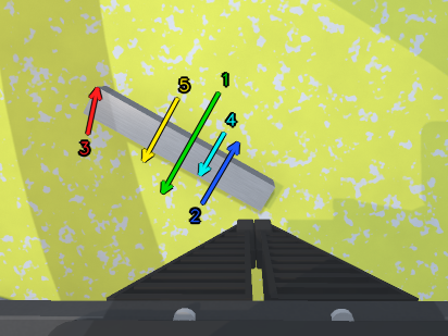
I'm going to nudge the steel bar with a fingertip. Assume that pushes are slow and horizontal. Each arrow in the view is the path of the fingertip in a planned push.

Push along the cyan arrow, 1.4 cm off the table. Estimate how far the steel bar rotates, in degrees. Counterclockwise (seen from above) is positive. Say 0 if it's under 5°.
-21
